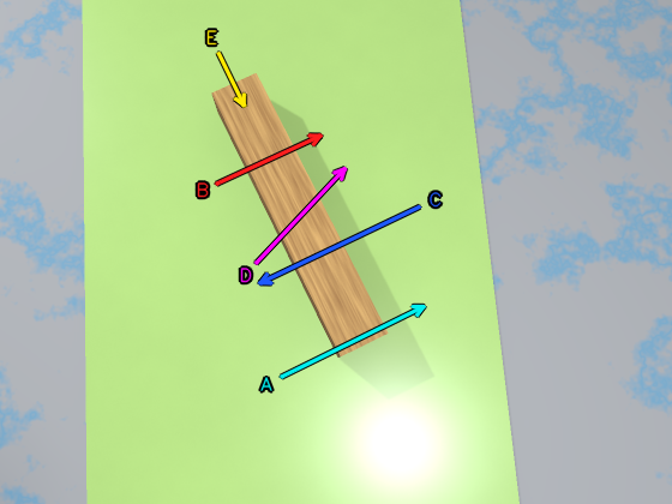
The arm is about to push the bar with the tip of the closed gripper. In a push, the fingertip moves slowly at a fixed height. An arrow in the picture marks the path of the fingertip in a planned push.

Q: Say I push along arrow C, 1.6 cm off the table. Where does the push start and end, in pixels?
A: From [419, 207] to [260, 282]

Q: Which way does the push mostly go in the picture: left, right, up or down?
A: left

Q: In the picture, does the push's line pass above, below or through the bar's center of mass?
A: Below it

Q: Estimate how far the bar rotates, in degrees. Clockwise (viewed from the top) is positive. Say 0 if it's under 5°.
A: 36
